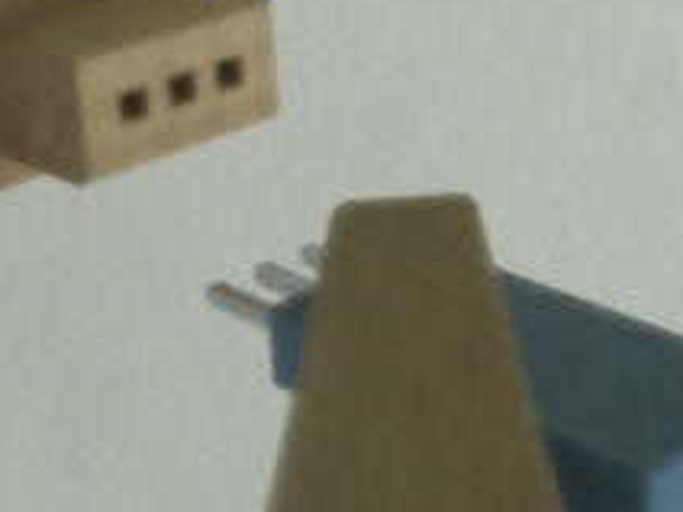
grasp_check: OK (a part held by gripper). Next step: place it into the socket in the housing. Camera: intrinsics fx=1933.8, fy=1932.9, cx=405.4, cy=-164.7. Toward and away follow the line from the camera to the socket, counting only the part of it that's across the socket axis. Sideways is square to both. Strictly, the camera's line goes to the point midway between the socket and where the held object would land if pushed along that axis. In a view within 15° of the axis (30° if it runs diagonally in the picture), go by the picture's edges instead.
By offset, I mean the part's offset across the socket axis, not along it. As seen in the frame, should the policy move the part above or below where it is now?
Above
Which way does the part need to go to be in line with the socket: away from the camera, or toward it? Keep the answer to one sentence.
It needs to go toward the camera.
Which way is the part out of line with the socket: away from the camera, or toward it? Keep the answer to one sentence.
It is out of line away from the camera.
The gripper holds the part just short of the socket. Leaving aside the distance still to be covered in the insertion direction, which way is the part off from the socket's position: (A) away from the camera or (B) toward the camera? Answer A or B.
A
